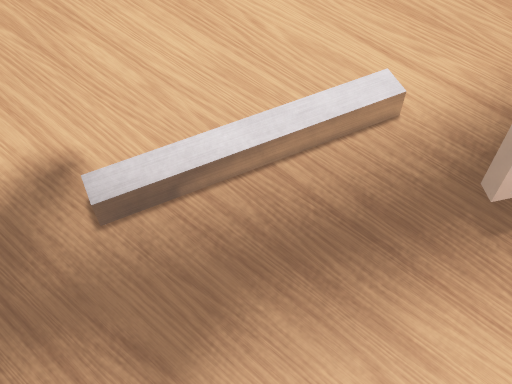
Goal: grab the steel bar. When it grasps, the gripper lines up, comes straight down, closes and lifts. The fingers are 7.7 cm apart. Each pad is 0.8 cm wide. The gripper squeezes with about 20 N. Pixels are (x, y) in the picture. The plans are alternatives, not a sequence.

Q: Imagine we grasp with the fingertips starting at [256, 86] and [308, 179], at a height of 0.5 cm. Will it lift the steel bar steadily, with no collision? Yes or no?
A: Yes

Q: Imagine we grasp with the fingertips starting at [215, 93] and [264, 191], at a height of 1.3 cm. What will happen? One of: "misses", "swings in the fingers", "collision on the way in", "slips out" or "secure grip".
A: secure grip

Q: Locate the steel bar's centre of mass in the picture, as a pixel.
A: [251, 143]

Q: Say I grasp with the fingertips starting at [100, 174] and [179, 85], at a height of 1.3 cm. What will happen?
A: A finger hits the steel bar on the way in.

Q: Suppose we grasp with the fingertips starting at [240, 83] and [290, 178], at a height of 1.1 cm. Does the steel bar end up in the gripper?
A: Yes

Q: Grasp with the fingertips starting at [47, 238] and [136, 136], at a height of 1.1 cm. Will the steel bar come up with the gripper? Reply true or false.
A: false
